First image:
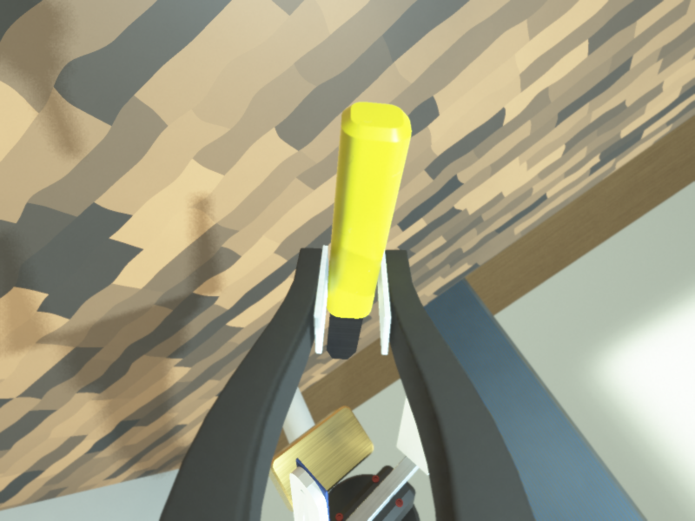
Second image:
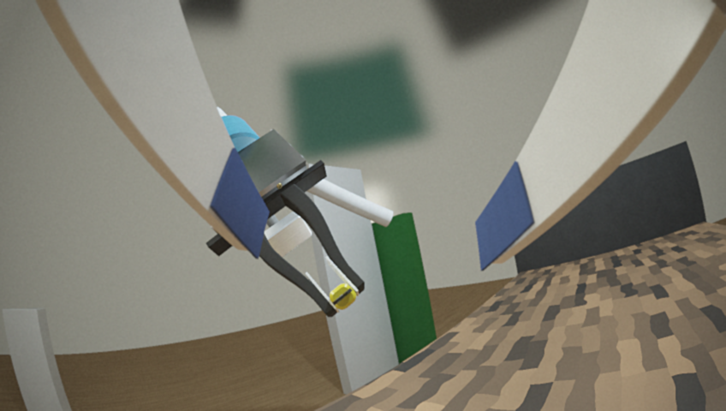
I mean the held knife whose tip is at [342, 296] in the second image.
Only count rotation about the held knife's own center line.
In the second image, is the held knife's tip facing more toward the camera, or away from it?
Toward
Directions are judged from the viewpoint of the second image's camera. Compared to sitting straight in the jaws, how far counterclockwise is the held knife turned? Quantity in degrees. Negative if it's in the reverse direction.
0
